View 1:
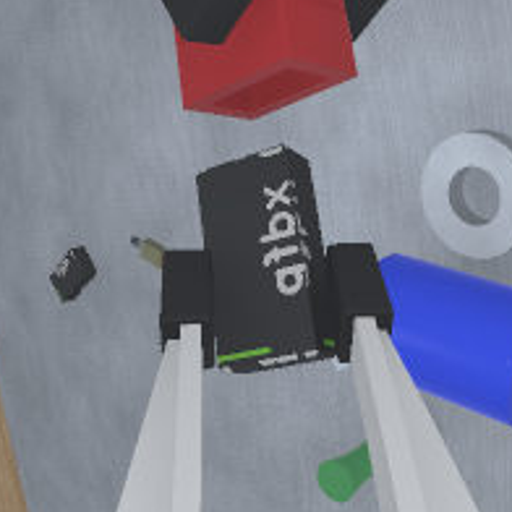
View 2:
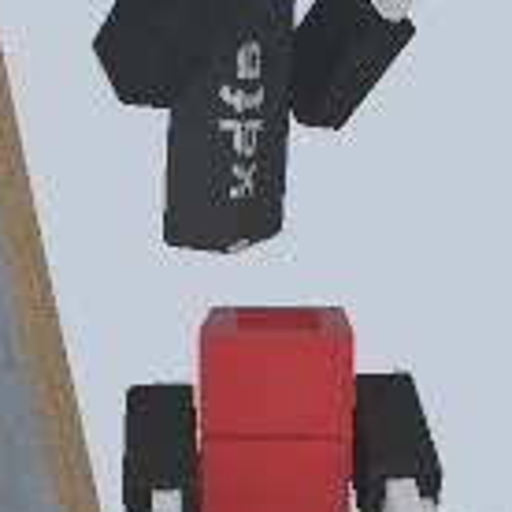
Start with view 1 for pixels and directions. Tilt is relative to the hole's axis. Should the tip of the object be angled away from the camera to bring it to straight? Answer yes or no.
no
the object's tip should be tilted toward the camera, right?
yes
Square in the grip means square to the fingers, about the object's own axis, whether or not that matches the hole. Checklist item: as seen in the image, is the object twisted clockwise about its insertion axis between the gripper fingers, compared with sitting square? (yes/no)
No
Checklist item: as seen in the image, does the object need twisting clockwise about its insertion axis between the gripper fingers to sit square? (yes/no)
Yes
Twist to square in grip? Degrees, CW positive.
+31°
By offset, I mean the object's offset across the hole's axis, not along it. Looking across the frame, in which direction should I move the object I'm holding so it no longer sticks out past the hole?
To the right.
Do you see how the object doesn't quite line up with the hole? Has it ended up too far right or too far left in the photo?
It's ended up too far left.
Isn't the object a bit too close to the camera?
No
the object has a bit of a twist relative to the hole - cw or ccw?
cw
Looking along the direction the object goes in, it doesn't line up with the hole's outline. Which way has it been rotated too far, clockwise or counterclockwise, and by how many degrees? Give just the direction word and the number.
clockwise 18
